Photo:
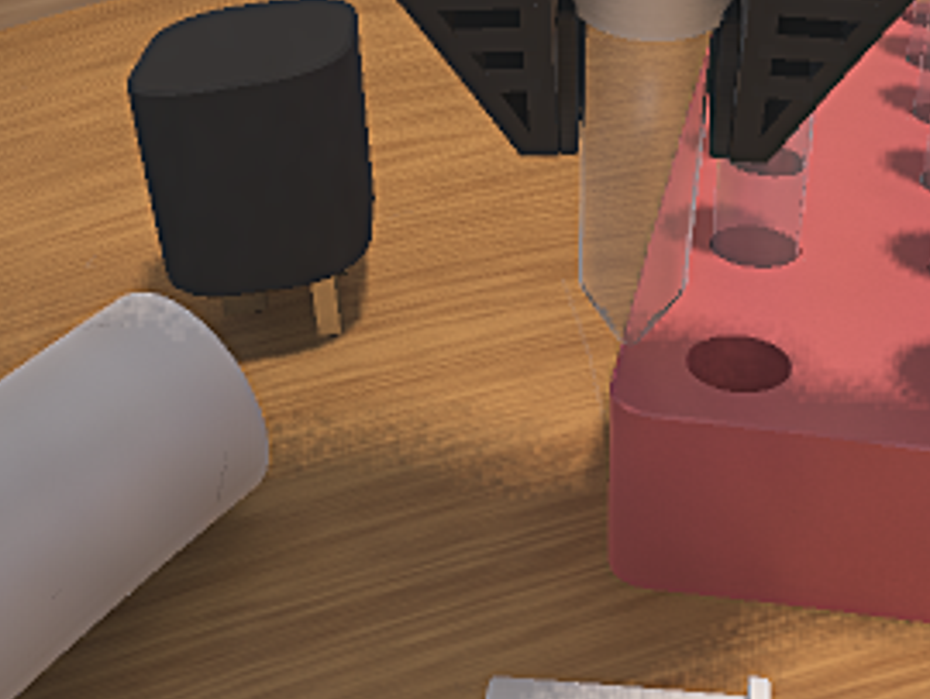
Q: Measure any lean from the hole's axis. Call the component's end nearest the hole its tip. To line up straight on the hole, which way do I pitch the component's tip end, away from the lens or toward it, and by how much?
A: Toward the lens, 18°
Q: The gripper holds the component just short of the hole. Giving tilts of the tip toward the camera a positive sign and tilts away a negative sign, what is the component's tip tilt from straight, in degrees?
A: -18°
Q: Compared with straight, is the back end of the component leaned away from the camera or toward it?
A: Toward the camera
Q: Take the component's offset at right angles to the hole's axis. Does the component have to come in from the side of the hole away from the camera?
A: Yes
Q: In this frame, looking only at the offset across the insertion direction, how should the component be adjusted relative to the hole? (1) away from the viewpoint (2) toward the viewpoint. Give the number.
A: 2
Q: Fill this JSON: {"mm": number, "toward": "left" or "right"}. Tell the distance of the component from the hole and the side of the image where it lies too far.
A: {"mm": 14.3, "toward": "left"}
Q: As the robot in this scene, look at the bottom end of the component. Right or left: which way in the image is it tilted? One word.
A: left
